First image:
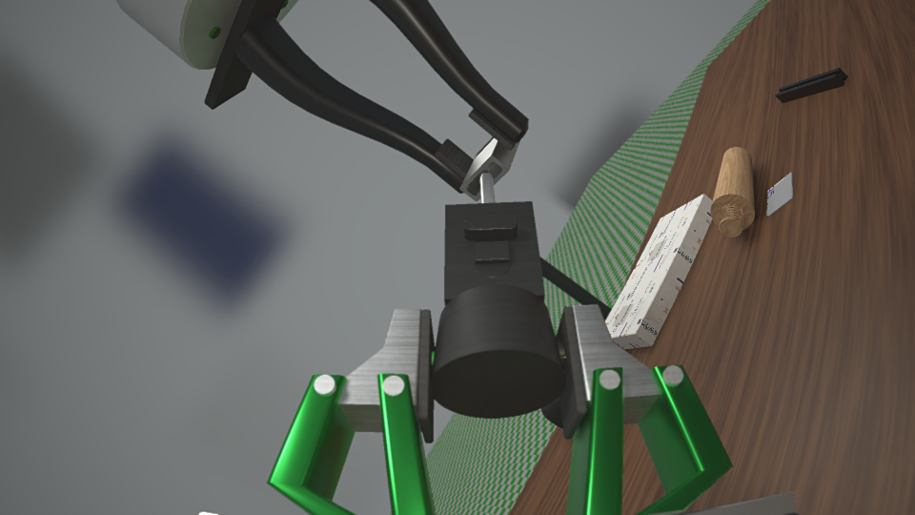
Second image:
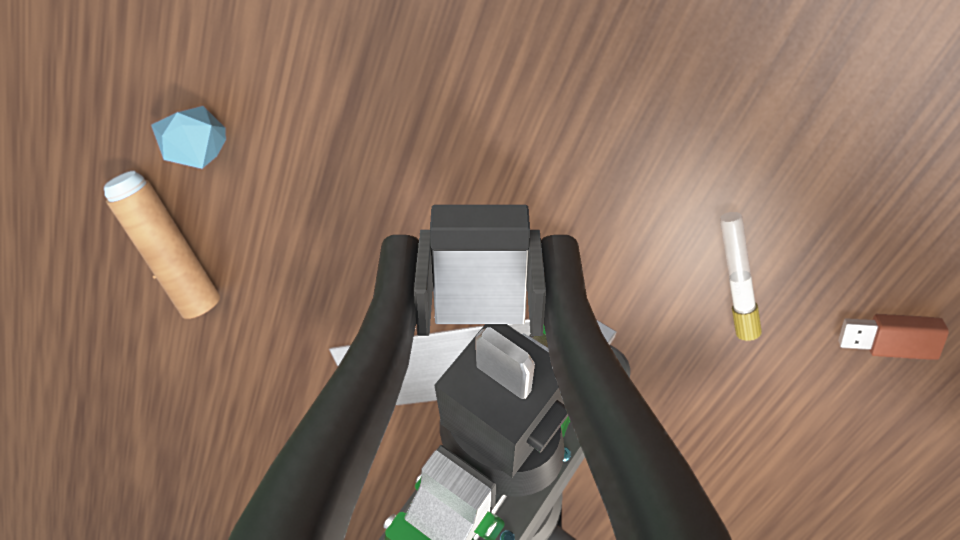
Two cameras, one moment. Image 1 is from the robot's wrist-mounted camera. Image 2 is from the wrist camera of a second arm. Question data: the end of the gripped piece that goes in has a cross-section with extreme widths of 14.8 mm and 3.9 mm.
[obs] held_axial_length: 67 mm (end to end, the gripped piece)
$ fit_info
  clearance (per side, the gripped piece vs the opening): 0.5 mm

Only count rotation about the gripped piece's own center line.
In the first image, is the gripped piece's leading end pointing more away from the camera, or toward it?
away
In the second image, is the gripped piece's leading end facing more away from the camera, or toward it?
toward
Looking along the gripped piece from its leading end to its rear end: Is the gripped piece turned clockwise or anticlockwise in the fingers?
clockwise
